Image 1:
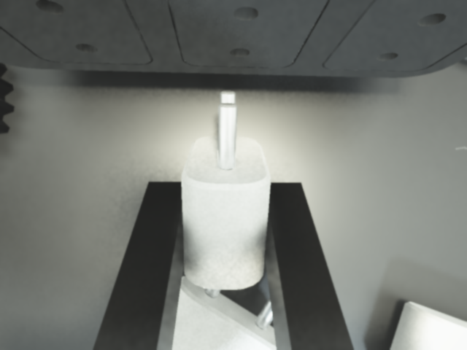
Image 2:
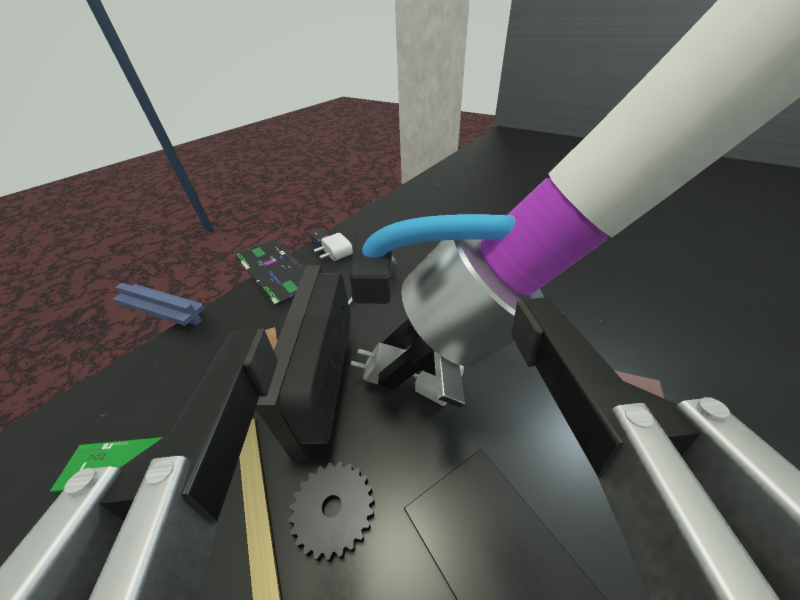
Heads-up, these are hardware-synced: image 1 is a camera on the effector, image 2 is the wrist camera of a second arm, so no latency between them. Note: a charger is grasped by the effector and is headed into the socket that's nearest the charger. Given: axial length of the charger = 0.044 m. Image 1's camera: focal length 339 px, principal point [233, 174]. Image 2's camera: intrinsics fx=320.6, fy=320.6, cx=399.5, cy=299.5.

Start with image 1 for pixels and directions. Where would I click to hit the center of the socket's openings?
[242, 35]
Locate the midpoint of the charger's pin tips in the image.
[228, 97]
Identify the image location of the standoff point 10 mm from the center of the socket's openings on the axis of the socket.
[242, 77]
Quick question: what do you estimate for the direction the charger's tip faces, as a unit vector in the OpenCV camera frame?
[0.03, -0.93, -0.37]
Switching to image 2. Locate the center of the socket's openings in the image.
[338, 349]
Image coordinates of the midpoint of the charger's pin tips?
[353, 357]
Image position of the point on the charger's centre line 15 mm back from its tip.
[370, 361]
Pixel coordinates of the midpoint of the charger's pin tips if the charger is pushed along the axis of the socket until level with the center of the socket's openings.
[338, 357]
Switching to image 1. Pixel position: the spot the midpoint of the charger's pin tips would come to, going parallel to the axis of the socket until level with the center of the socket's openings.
[228, 47]
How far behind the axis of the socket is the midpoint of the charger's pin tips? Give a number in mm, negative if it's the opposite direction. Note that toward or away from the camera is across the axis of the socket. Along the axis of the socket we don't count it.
6
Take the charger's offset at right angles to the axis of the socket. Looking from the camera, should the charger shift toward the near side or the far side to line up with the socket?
Near side
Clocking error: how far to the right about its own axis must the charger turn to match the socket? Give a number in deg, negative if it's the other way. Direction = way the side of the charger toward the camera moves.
1
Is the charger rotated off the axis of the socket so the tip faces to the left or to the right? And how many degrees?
right, 1°
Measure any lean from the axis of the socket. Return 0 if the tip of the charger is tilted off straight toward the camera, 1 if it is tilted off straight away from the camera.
0
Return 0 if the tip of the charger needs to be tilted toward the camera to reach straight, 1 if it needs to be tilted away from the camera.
1
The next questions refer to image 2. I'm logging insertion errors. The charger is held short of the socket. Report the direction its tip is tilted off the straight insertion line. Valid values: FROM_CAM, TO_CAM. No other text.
TO_CAM
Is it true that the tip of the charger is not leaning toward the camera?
No
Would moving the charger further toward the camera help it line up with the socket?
Yes
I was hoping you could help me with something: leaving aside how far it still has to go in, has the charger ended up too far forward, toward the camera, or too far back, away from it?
back
